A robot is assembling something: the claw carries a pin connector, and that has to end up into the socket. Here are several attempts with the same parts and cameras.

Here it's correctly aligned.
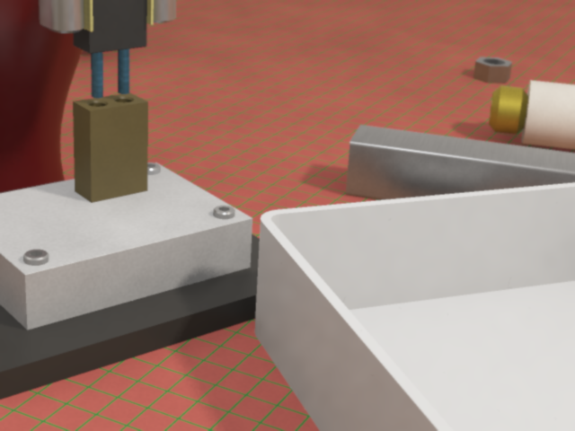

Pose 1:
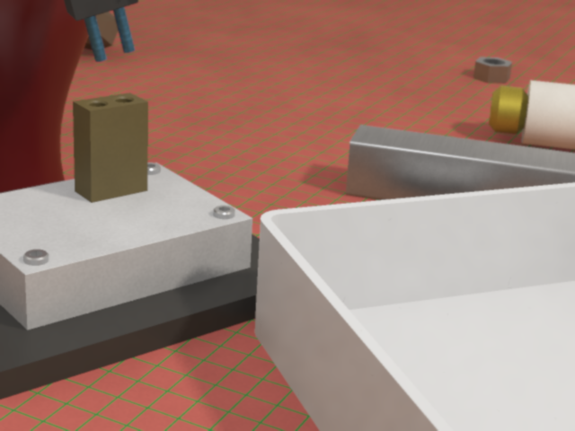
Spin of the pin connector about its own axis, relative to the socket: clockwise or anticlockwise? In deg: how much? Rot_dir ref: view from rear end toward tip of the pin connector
Clockwise, 13.0°
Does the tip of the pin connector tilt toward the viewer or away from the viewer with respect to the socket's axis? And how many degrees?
Away, 4.7°
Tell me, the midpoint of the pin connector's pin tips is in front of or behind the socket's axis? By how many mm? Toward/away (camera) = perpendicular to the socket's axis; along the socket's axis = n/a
Behind, 1 mm
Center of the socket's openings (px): [110, 101]
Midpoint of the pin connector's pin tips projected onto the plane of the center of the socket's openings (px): [115, 100]

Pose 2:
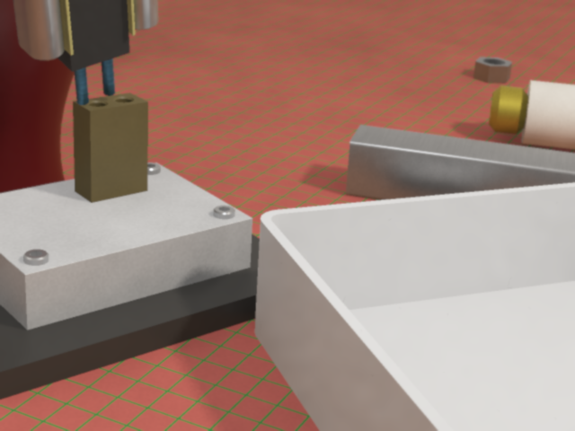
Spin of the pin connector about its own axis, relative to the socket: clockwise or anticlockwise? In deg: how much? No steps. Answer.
0.0°
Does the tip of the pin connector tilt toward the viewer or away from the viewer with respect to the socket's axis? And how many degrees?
Away, 17.0°
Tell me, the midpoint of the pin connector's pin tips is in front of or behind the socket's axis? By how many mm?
In front, 1 mm
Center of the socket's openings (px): [110, 101]
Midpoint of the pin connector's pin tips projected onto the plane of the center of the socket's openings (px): [96, 102]

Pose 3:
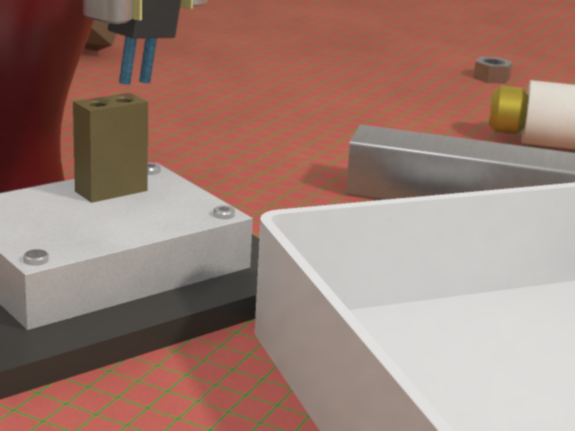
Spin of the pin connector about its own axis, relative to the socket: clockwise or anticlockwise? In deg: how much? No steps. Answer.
Anticlockwise, 16.8°
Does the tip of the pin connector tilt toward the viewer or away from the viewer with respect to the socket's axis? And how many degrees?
Toward, 4.5°
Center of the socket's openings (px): [110, 101]
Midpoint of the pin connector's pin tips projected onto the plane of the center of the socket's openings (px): [134, 101]

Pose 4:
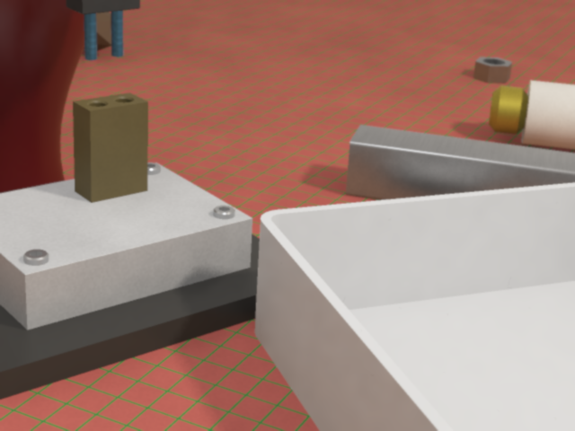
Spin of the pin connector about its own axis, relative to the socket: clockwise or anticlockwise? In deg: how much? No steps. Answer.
0.0°
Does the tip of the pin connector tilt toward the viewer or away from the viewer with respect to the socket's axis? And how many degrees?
Away, 0.2°
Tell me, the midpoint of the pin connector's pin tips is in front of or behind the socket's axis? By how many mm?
Behind, 3 mm
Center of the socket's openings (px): [110, 101]
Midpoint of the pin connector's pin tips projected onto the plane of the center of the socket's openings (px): [104, 98]

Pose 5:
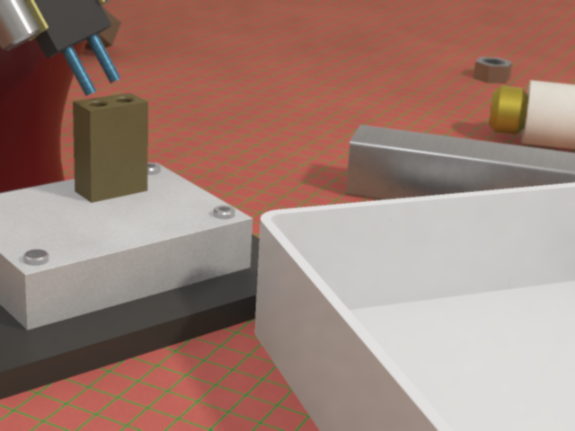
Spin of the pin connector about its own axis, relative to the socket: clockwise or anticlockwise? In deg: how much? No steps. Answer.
0.0°
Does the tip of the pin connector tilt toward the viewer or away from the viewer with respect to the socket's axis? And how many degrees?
Toward, 16.1°
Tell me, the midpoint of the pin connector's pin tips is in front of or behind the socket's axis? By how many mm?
In front, 3 mm
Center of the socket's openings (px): [110, 101]
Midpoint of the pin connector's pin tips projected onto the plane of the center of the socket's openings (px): [103, 105]

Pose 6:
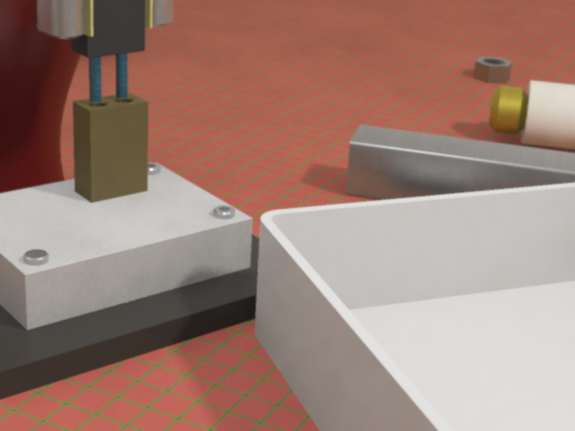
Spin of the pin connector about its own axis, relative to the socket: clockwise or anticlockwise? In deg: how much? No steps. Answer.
0.0°
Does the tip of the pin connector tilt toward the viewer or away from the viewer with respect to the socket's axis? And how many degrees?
0.0°
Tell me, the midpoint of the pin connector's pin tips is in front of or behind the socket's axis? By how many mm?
0 mm
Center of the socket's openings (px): [110, 101]
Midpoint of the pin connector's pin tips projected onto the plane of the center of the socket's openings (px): [108, 102]

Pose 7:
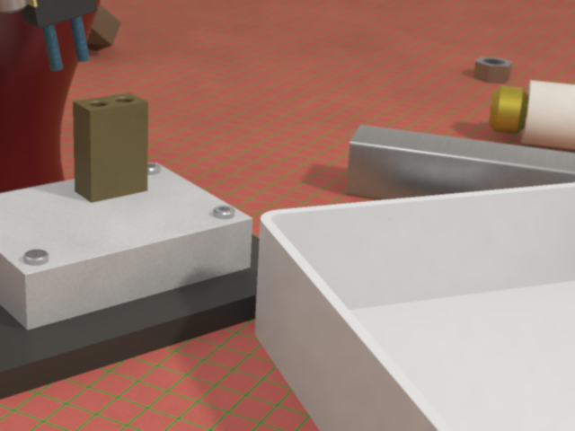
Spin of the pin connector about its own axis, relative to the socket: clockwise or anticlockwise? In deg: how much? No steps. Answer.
0.0°
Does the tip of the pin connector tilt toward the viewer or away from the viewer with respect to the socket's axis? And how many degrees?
Away, 4.7°
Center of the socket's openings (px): [110, 101]
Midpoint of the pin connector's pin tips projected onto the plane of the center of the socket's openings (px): [70, 100]
